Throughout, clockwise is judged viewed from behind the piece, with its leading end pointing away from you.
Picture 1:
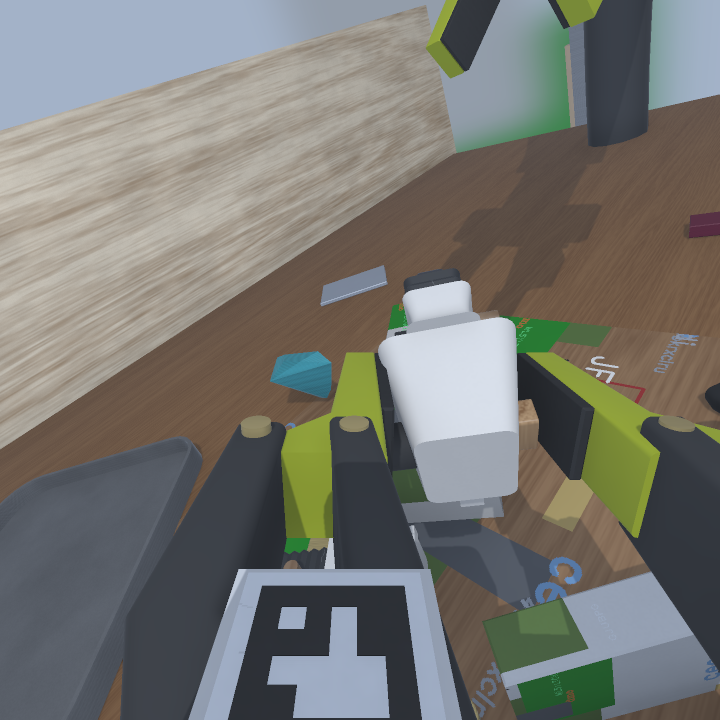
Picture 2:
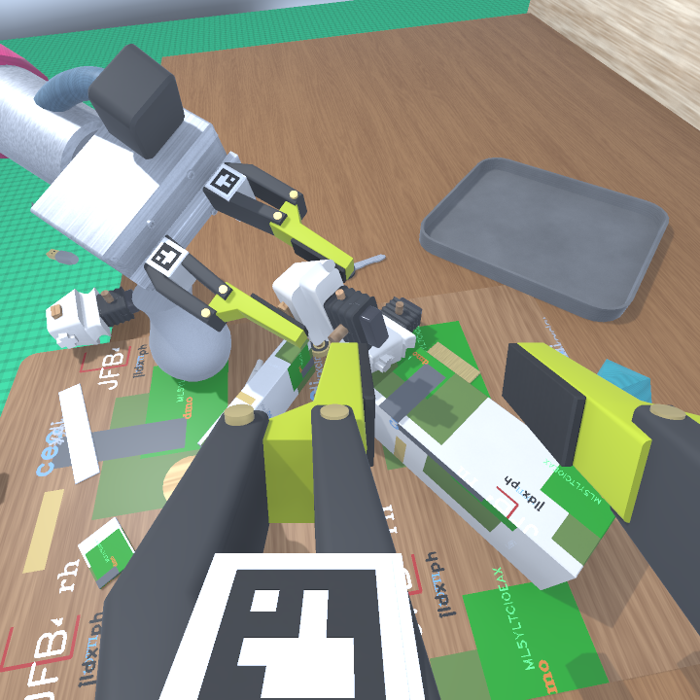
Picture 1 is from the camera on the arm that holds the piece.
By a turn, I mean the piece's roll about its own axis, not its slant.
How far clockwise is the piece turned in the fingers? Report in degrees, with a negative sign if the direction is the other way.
-14.3
